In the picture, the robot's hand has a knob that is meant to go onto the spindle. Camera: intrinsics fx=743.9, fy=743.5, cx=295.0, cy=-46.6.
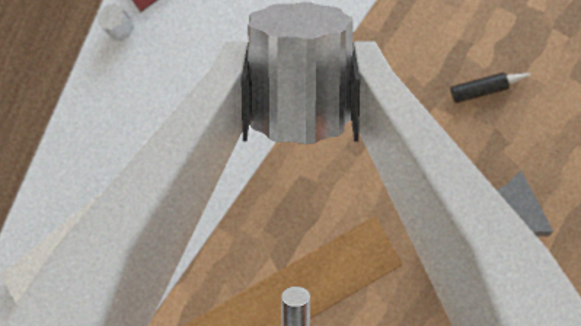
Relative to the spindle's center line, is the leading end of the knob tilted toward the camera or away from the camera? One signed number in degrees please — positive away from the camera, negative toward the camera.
0.0
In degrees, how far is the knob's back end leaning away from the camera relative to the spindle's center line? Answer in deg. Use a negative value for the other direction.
0.0
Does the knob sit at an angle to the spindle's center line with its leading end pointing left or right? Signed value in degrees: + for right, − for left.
0.0
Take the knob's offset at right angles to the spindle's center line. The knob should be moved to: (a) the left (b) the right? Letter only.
a
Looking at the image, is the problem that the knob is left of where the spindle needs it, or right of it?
It's right of it.
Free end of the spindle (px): (295, 296)
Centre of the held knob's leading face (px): (299, 119)
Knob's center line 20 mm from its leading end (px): (299, 35)
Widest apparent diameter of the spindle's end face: 28 px
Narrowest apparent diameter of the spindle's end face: 20 px
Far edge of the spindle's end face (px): (295, 286)
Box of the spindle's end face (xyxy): [281, 286, 309, 306]
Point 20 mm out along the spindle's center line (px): (295, 223)
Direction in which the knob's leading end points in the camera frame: [0.00, 0.97, 0.26]
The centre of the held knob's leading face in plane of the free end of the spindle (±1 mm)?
No
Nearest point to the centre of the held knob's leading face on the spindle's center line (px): (295, 121)
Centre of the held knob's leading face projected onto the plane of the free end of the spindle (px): (299, 293)
